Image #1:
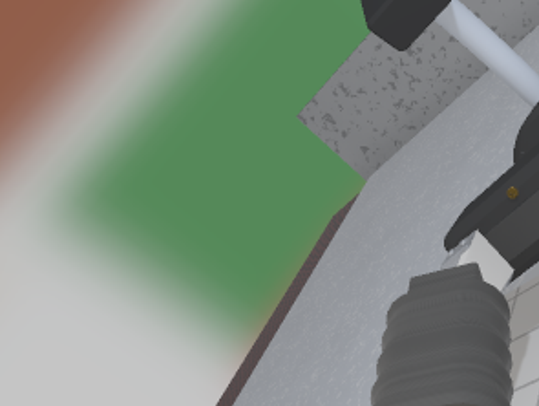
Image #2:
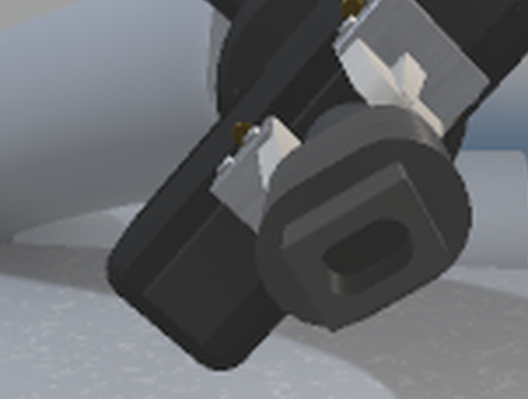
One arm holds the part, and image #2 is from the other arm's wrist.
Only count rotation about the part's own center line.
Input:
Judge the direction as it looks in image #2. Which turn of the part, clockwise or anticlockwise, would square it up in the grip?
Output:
anticlockwise
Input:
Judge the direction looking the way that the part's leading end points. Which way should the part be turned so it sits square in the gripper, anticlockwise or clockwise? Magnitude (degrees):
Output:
clockwise, 17 degrees
